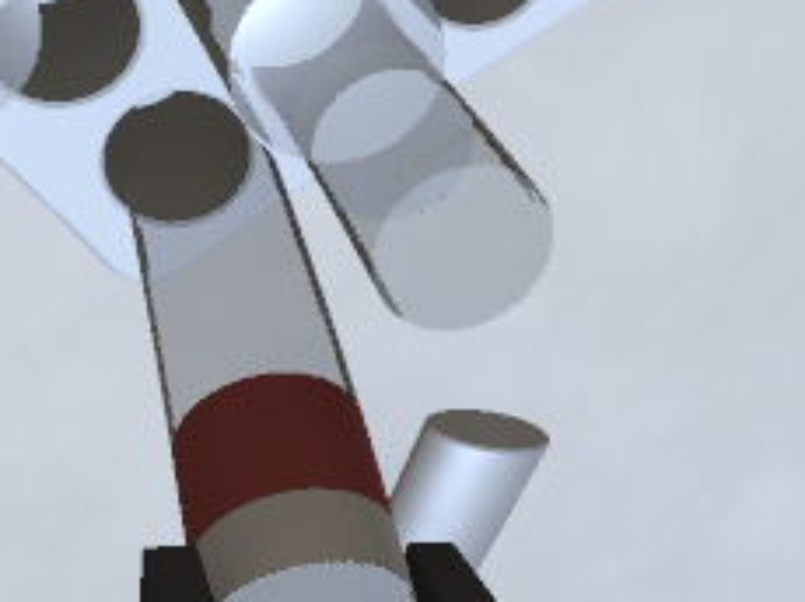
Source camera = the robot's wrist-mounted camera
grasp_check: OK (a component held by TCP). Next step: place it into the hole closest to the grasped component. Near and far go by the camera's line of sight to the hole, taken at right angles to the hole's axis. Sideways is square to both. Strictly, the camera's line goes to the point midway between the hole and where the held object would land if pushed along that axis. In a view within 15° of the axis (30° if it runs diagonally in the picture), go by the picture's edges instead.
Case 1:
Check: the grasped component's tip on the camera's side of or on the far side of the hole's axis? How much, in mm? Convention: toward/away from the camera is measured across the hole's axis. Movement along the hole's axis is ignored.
2.5 mm to the camera's side
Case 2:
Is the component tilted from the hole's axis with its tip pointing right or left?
right
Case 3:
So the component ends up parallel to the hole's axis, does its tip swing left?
yes
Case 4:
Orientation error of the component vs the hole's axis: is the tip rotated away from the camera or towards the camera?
towards
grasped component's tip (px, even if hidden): (203, 187)
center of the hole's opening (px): (178, 160)
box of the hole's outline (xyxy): [103, 93, 251, 223]
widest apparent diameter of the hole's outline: 150 px
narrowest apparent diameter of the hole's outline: 129 px
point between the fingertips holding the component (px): (299, 580)
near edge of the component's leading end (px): (181, 134)
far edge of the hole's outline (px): (201, 218)
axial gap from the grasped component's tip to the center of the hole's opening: 15.9 mm
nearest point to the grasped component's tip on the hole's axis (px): (195, 203)
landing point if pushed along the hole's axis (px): (185, 145)
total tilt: 6.1 degrees
